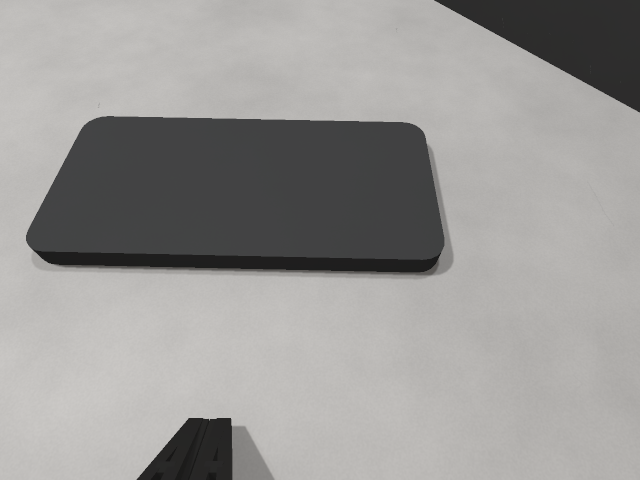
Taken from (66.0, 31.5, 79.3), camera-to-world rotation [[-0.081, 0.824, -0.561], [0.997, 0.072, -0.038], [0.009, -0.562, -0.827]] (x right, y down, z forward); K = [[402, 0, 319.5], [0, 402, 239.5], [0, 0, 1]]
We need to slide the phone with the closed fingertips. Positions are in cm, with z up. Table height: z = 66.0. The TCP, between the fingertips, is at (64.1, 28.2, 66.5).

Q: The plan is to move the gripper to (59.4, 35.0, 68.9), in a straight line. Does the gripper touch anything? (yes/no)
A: no
